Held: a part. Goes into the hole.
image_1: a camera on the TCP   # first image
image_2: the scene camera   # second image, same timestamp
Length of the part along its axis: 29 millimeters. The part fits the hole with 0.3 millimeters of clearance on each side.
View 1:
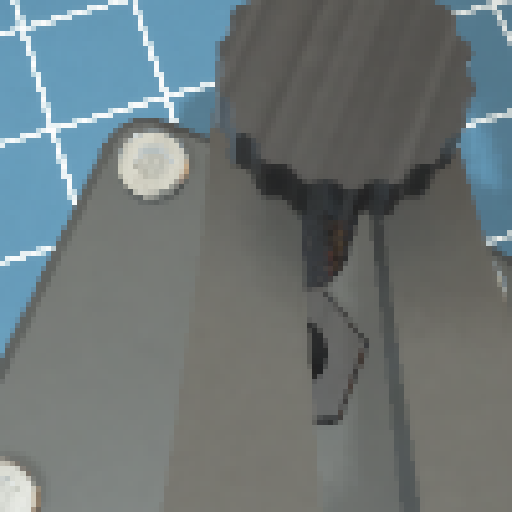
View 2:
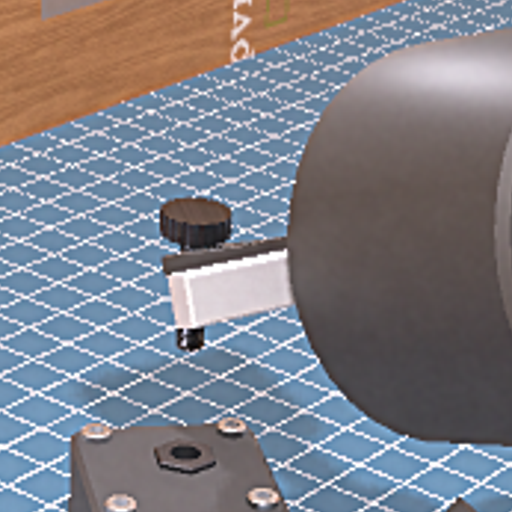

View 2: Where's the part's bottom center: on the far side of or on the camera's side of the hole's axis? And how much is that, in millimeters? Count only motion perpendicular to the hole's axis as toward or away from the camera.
Far side, 0.1 mm
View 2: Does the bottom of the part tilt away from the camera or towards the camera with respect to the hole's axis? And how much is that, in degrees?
0°
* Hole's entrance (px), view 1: [288, 351]
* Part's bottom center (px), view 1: [306, 249]
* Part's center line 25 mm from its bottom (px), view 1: [338, 101]
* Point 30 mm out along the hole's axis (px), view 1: [313, 225]
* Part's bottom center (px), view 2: [189, 346]
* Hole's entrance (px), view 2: [185, 452]
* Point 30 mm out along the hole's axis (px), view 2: [191, 322]
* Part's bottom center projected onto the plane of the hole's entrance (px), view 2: [184, 452]
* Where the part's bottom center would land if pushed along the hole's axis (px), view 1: [286, 349]
